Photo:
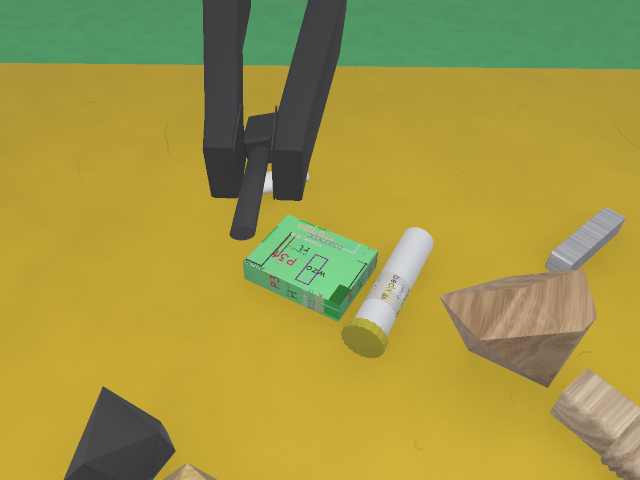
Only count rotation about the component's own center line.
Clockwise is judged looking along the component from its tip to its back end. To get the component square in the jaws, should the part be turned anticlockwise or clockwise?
clockwise

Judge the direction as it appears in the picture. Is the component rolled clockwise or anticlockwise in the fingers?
anticlockwise

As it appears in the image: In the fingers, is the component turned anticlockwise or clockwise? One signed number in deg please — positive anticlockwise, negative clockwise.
12

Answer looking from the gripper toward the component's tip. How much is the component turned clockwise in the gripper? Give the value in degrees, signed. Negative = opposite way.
12
